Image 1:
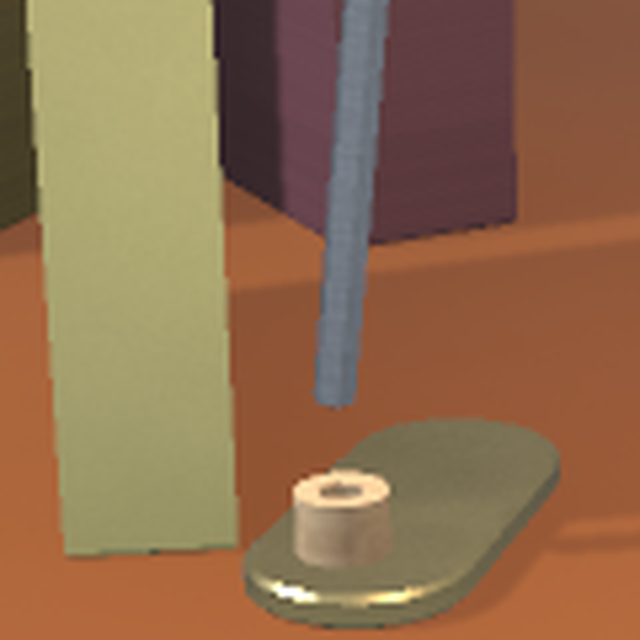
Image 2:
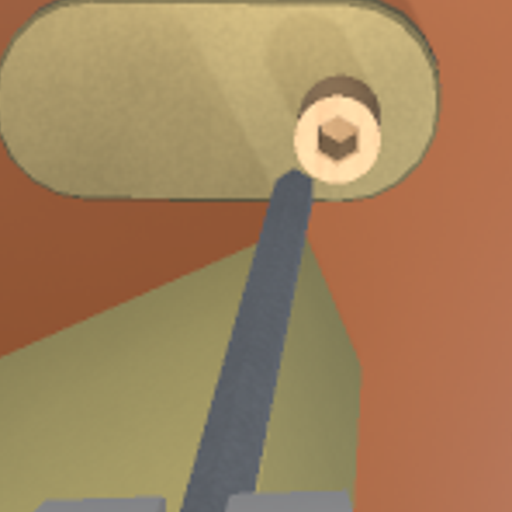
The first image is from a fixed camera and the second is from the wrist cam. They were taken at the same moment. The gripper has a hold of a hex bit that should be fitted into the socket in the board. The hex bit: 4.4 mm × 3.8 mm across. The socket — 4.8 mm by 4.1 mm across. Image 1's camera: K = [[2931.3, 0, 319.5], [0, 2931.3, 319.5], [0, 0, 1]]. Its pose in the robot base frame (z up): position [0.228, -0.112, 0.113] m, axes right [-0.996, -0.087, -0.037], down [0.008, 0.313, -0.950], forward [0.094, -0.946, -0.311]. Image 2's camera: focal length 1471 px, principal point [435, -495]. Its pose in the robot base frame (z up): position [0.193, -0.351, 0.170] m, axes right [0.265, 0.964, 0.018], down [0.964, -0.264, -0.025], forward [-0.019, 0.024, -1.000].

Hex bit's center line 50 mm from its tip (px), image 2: [238, 420]

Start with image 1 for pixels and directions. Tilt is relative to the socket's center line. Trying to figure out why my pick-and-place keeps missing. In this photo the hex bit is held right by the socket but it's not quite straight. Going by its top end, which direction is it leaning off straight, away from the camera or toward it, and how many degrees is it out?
Toward the camera, 2°

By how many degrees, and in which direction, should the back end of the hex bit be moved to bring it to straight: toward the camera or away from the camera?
2°, away from the camera
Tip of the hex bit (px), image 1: [333, 401]
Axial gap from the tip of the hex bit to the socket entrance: 0.75 cm
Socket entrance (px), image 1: [341, 489]
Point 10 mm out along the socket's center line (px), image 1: [338, 392]

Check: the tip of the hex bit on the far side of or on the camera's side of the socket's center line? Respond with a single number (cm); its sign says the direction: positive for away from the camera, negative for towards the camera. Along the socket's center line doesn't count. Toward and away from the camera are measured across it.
0.45

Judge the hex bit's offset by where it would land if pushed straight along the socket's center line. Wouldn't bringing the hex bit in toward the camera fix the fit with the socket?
Yes
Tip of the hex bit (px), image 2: [294, 189]
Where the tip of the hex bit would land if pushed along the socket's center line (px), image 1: [336, 473]

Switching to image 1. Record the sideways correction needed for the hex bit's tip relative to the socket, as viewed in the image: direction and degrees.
Right, 6°
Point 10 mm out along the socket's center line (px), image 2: [332, 179]
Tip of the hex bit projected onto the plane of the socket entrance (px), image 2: [299, 159]

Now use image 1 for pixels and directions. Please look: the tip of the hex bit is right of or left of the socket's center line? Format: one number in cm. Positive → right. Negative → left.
-0.05
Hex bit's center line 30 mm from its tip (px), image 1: [357, 105]
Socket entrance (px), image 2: [337, 139]

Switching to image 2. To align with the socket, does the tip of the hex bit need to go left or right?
Right

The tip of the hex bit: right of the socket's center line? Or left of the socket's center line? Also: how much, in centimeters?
Left, 0.37 cm
